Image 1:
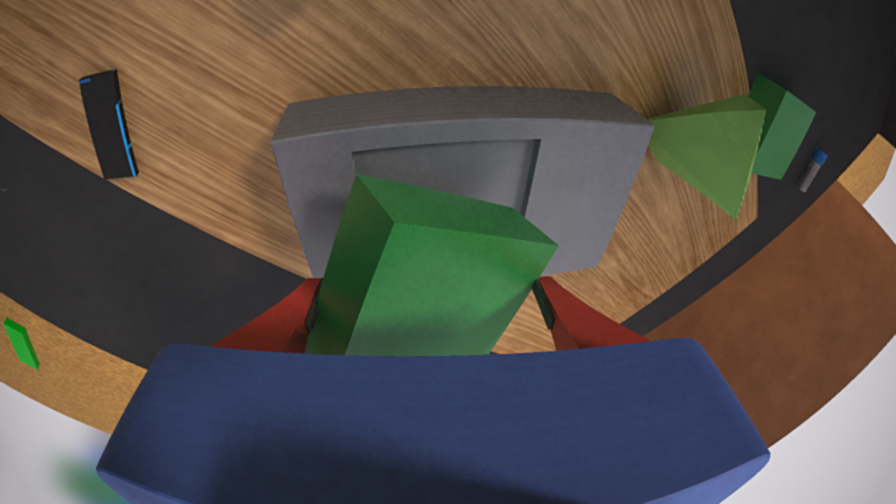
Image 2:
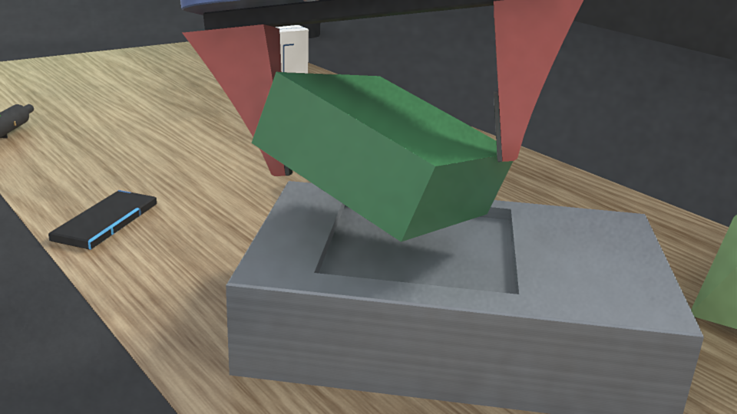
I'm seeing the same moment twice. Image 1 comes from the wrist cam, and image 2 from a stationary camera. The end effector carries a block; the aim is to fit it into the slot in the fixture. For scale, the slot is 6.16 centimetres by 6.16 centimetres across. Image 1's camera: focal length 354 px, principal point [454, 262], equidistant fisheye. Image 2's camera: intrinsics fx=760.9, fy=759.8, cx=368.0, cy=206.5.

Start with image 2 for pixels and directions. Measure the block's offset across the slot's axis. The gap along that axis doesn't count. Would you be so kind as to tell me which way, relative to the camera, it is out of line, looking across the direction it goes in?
Toward the camera

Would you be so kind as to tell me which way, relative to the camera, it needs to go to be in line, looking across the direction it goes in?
Away from the camera

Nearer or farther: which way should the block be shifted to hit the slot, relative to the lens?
Farther

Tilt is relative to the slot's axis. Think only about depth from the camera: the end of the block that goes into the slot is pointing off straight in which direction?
Toward the camera

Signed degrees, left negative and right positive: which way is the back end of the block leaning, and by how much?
+19°

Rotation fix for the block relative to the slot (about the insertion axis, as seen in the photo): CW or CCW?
CCW

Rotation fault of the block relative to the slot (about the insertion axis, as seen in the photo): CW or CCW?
CW

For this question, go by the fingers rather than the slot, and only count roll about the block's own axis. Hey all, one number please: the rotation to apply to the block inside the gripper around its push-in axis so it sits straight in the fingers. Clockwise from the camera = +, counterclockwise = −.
-26°

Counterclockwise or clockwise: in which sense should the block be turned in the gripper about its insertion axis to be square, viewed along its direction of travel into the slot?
Counterclockwise

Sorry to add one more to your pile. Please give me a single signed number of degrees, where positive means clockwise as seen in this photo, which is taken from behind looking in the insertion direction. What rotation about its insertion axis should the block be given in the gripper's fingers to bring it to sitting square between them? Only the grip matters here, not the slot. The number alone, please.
-26

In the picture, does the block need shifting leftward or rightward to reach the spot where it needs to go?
It needs shifting rightward.

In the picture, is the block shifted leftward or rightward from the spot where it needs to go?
It's shifted leftward.
